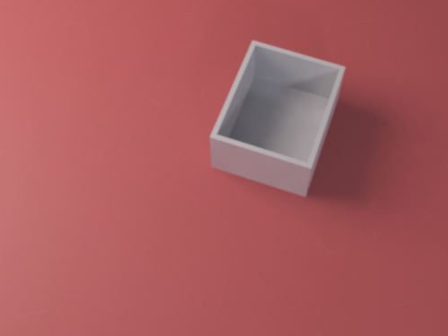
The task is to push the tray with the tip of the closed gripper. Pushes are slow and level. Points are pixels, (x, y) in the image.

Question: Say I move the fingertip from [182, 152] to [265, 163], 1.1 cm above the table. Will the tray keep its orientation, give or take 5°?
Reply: No.
